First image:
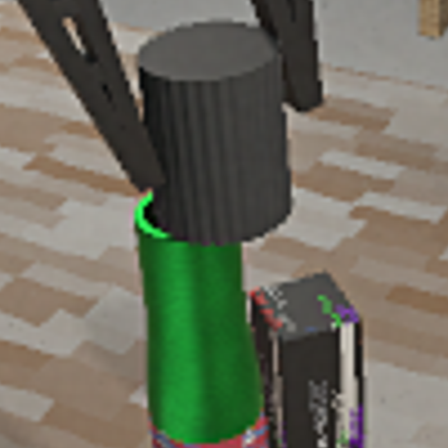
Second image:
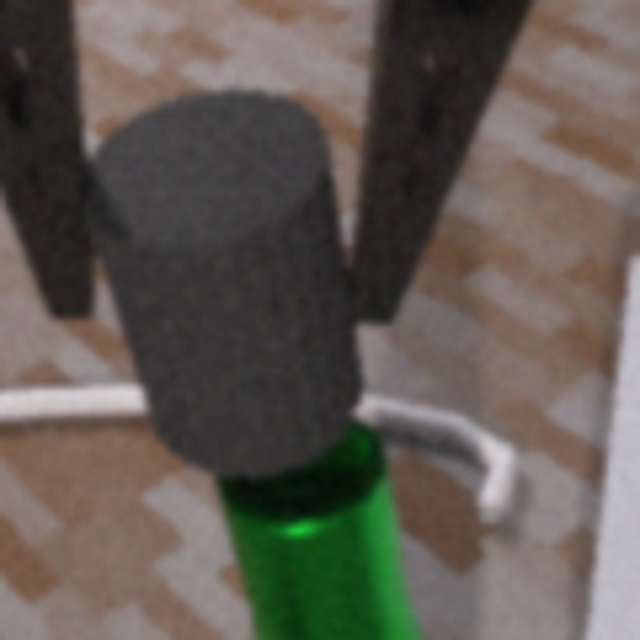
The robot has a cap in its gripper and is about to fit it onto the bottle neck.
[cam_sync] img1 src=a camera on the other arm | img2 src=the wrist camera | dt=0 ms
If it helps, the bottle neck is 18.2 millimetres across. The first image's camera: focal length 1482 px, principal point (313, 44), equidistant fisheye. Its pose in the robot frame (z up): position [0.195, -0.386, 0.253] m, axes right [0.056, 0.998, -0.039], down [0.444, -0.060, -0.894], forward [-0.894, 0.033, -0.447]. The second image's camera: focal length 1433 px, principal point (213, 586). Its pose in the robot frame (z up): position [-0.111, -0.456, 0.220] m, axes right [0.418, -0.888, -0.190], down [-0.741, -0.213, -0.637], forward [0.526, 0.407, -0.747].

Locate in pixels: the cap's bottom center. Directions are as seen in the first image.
(224, 209)
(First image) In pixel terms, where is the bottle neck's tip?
(185, 210)
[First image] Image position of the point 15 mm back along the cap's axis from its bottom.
(216, 130)
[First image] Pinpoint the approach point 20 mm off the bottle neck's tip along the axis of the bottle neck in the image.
(176, 108)
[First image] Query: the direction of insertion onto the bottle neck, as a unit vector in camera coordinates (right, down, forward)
[0.04, 0.89, 0.45]
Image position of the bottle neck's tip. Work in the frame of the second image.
(299, 464)
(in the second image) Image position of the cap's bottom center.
(256, 396)
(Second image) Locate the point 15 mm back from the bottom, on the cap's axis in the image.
(231, 287)
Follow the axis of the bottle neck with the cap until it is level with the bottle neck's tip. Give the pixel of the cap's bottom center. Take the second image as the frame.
(261, 418)
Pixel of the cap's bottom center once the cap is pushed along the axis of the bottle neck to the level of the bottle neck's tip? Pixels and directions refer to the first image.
(225, 225)
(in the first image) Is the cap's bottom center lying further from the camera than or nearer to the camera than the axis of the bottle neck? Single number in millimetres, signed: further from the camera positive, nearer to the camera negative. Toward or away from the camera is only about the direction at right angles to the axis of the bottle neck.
-5.9
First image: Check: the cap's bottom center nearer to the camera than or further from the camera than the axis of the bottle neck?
nearer
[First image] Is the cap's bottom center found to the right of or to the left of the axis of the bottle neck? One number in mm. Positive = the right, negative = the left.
6.5
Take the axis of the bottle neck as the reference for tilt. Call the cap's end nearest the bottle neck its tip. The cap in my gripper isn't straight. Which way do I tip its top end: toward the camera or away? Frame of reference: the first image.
Toward the camera.
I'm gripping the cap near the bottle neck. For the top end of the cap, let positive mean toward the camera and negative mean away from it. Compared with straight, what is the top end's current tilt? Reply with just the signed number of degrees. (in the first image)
-2
